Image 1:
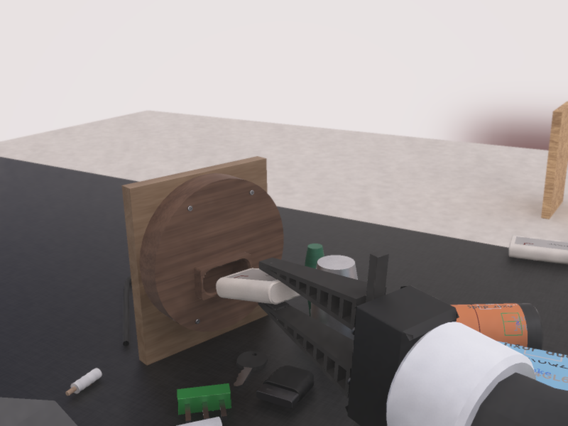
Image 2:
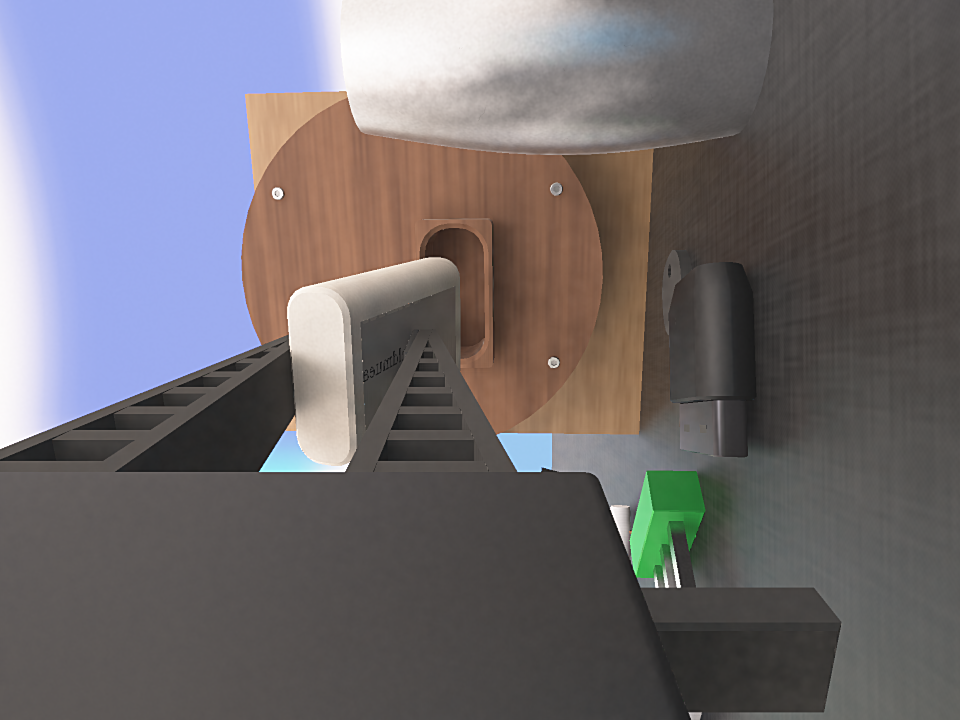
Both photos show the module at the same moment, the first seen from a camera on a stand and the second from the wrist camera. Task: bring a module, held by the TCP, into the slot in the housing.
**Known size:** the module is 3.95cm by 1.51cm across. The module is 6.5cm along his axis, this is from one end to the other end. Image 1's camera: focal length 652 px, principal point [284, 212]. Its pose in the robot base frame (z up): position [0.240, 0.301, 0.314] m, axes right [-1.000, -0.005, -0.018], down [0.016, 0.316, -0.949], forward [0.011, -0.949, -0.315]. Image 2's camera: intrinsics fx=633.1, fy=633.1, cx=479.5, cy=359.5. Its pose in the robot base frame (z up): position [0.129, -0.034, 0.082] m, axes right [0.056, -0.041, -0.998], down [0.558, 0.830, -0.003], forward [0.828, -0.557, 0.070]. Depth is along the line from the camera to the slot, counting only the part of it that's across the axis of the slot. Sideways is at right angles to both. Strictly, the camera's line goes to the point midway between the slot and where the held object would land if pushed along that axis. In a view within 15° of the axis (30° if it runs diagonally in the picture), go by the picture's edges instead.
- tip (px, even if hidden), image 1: [237, 282]
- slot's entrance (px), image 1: [227, 276]
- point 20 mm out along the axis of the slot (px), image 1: [243, 284]
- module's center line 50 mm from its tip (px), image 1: [278, 286]
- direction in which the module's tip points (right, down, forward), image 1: [-0.63, 0.03, 0.78]
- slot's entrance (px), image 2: [454, 295]
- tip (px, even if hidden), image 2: [438, 322]
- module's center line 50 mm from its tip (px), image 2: [355, 363]
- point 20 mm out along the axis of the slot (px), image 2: [447, 305]
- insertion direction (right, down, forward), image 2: [0.07, -0.25, 0.97]
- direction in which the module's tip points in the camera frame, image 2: [0.33, -0.24, 0.91]
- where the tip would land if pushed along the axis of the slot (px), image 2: [446, 311]
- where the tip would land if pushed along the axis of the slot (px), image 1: [221, 275]

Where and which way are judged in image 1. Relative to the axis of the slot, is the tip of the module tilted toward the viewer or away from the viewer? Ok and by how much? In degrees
away, 10°

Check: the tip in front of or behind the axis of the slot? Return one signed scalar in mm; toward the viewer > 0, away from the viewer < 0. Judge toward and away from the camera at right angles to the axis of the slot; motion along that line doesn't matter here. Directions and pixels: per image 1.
+6

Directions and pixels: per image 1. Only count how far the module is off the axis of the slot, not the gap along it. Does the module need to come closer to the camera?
No.

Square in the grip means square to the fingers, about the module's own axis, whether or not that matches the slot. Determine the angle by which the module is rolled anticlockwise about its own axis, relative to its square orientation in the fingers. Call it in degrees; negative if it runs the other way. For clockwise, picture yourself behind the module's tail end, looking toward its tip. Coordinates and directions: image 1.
0

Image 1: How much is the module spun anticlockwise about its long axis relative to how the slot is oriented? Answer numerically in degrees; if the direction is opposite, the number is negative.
-1

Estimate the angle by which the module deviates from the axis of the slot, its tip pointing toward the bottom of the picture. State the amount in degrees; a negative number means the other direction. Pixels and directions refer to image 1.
+12

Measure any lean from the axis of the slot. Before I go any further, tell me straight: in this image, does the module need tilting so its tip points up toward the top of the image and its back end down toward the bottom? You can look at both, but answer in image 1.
Yes
